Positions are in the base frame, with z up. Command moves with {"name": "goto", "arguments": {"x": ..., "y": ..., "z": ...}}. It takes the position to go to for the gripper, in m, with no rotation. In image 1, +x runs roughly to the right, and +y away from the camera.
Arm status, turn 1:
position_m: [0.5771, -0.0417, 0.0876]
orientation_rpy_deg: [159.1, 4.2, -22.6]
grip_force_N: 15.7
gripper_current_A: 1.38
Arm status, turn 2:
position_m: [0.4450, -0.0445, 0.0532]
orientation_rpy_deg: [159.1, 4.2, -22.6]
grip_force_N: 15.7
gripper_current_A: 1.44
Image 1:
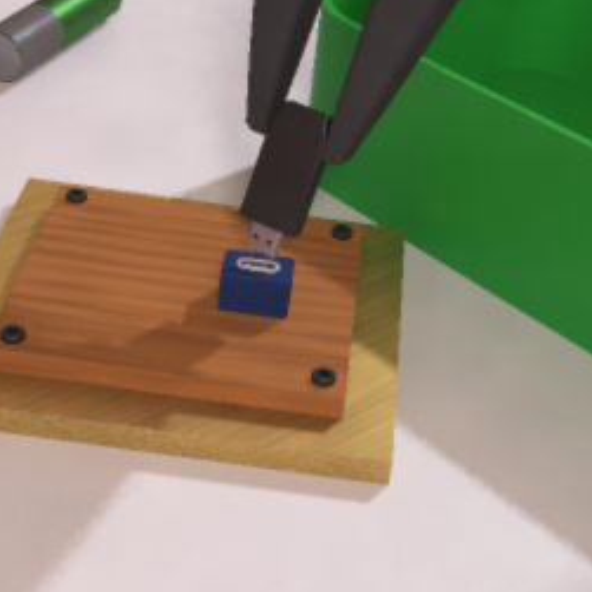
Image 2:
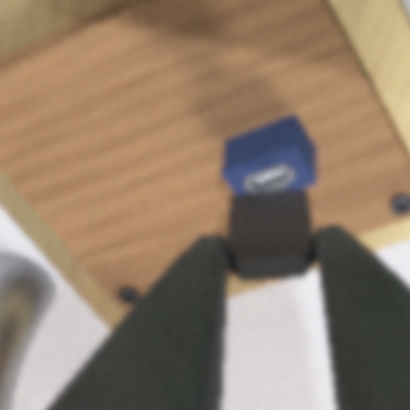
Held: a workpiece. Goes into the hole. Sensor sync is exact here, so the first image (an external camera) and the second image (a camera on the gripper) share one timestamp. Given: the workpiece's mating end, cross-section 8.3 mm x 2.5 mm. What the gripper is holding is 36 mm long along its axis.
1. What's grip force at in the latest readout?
15.7 N

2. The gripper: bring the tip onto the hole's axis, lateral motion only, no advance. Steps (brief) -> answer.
Now at [0.4450, -0.0445, 0.0532]
Move by [-0.0001, 0.0000, 0.0000]
x: 0.4450 - 0.0001 = 0.4449
y: -0.0445 + 0.0000 = -0.0445
z: 0.0532 + 0.0000 = 0.0532
So: {"name": "goto", "arguments": {"x": 0.4449, "y": -0.0445, "z": 0.0532}}

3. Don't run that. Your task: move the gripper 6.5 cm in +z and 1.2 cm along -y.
{"name": "goto", "arguments": {"x": 0.4450, "y": -0.0565, "z": 0.1182}}
